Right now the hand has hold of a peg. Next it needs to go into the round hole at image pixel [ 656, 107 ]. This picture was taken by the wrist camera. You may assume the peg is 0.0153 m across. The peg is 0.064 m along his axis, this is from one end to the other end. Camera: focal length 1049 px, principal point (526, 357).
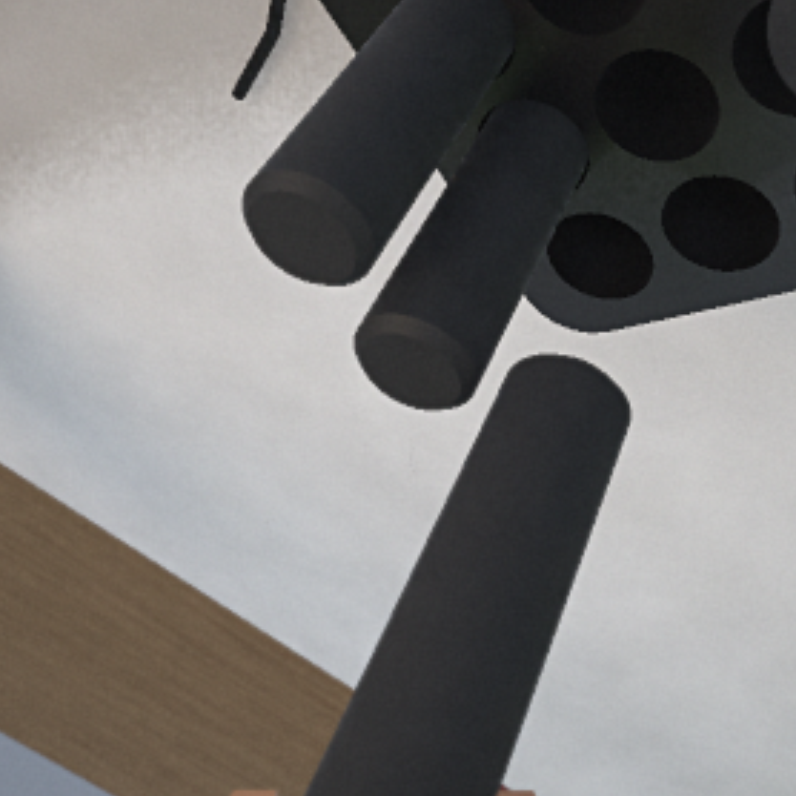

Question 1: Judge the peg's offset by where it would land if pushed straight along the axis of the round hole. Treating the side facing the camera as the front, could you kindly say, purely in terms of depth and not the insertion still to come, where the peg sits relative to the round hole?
Behind it
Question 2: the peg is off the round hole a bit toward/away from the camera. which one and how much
away, 14 mm
